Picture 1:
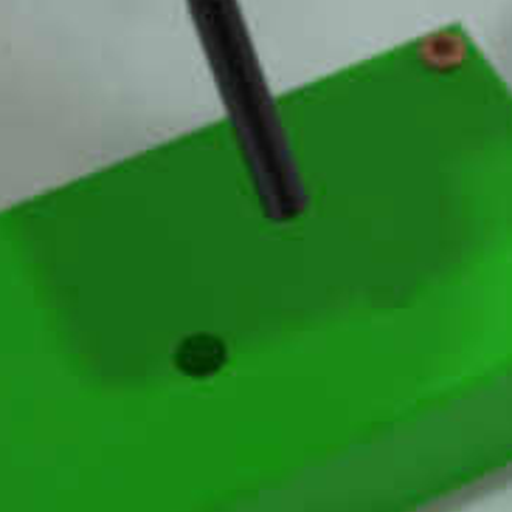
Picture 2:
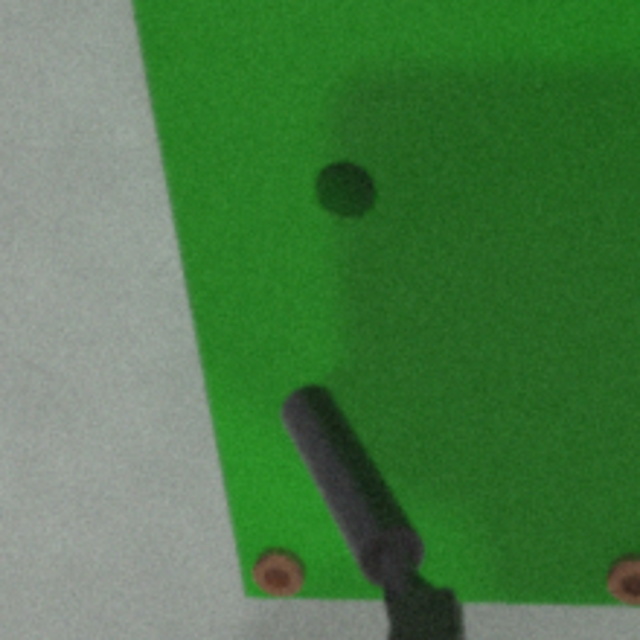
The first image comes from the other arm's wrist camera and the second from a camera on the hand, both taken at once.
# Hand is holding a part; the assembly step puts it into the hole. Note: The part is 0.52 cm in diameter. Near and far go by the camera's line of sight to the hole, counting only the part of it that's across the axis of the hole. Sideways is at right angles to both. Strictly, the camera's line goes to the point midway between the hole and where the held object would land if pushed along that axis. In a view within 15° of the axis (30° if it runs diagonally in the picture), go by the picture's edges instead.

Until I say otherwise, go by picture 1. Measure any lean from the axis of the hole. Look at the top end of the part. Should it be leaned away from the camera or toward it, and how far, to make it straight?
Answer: Toward the camera, 27 degrees
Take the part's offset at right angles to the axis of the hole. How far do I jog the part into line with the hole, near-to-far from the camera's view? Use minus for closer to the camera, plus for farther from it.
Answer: -3 mm
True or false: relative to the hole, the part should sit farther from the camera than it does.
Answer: False
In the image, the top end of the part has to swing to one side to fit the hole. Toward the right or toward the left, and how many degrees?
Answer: Toward the right, 12°
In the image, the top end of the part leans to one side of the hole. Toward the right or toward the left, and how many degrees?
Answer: Toward the left, 12°
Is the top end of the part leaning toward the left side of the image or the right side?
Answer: Left side
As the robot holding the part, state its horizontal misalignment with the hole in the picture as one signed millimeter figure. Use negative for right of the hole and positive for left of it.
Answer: -12 mm
